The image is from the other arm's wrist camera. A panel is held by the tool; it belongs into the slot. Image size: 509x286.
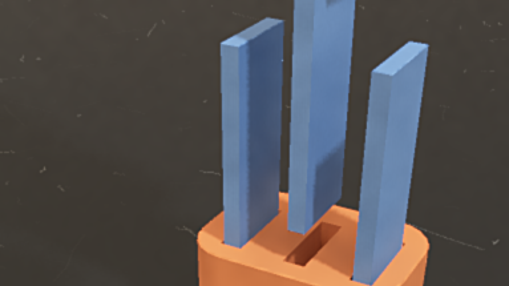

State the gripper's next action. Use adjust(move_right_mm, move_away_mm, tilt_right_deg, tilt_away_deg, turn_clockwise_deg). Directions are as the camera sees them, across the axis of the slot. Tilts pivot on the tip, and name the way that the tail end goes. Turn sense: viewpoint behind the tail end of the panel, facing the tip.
adjust(0.0, -0.1, 0, 0, 0)
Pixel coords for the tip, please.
[315, 214]
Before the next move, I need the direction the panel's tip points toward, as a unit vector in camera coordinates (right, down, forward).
[0.00, 0.79, 0.62]
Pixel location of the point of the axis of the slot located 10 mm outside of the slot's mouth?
[315, 205]
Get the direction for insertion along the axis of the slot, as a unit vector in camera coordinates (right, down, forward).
[-0.01, 0.79, 0.62]
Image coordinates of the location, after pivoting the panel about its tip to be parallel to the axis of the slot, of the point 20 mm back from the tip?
[319, 132]
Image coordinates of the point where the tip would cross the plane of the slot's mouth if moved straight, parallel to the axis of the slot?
[313, 243]
